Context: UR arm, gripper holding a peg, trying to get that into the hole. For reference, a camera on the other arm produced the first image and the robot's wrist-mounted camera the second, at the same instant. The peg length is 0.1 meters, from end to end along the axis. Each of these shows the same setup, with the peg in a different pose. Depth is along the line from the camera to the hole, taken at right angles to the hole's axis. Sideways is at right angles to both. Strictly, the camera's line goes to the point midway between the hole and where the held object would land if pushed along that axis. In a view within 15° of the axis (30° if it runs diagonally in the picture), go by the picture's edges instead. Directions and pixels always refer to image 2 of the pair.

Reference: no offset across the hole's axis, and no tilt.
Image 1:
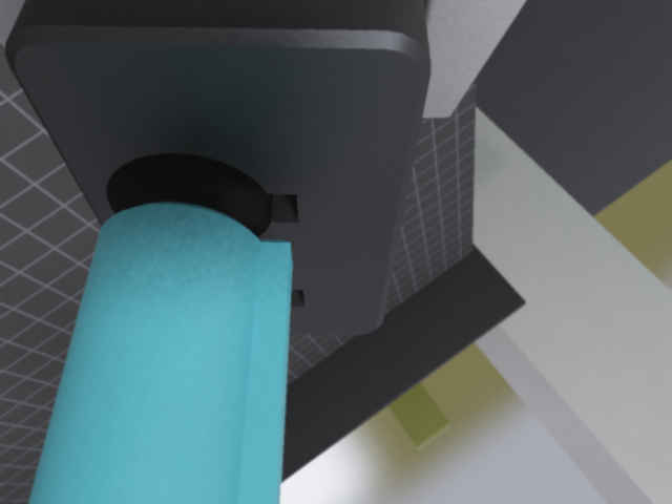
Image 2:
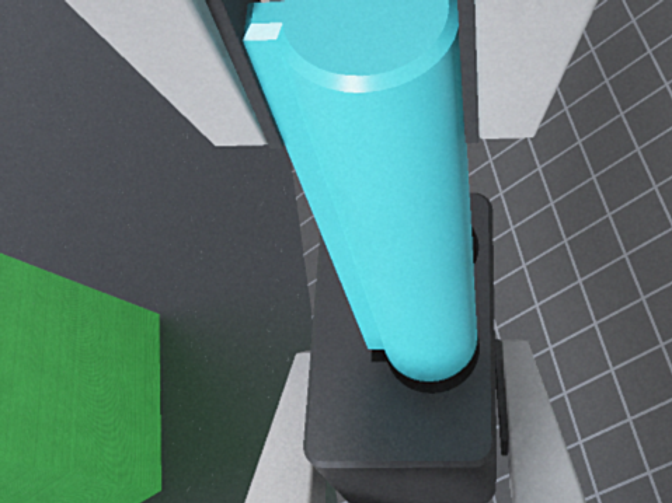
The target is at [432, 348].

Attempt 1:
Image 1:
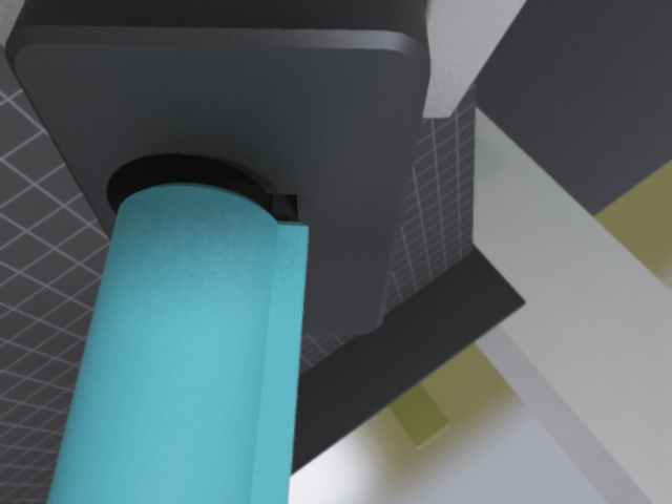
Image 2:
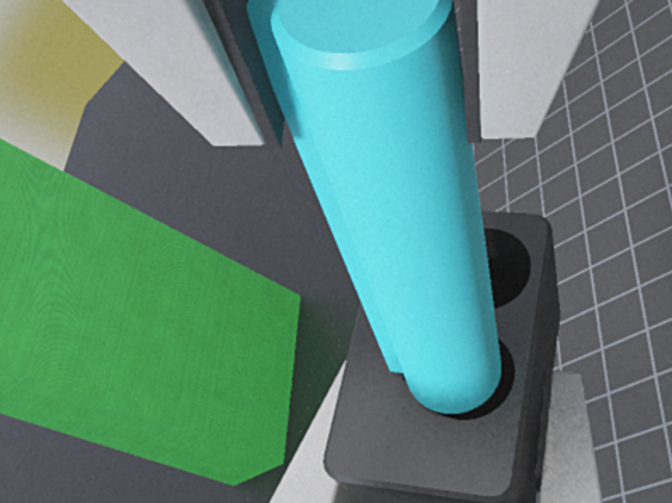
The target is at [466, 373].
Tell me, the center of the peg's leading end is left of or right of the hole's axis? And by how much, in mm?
2.4 mm left
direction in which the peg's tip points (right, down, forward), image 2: [0.12, 0.47, 0.87]
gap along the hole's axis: 3.1 mm

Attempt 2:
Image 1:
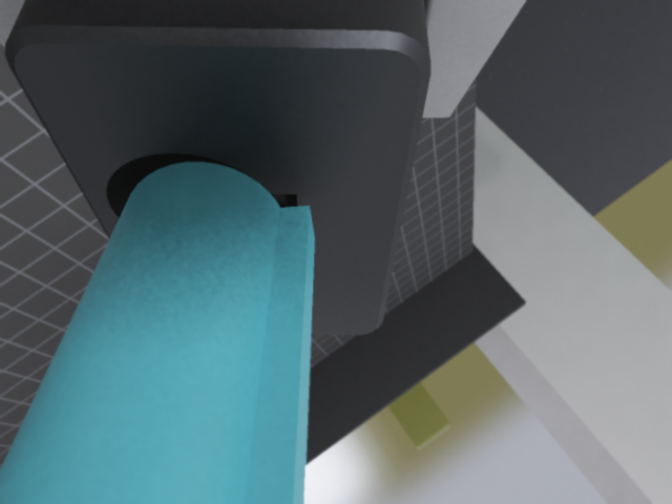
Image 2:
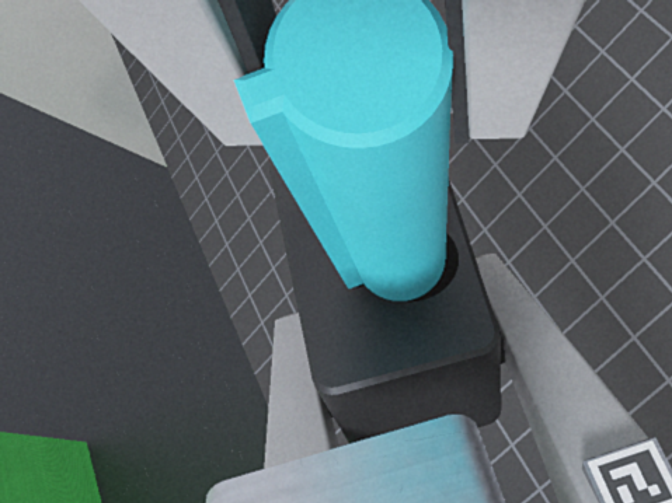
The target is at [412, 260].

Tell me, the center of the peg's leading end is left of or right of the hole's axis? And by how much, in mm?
2.8 mm left
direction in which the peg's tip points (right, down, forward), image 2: [-0.01, 0.13, 0.99]
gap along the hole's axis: 3.2 mm

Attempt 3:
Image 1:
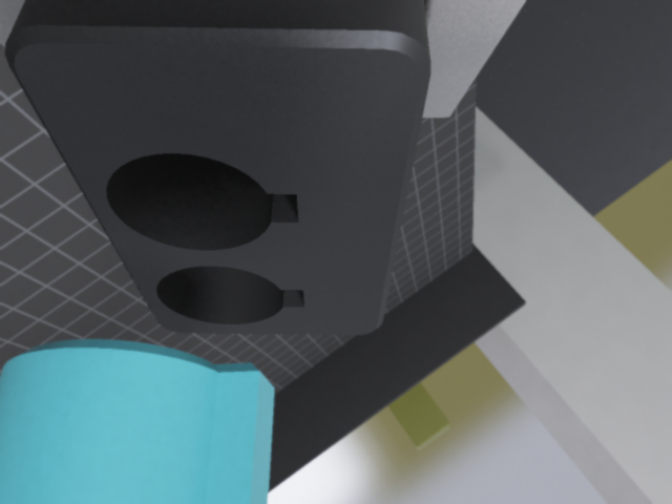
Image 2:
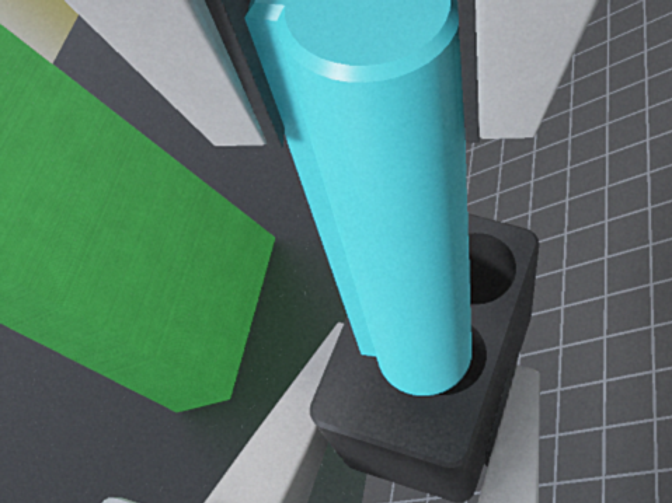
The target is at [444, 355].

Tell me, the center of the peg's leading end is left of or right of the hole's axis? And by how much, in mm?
4.7 mm left
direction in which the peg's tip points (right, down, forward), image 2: [0.04, 0.42, 0.91]
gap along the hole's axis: 27.8 mm
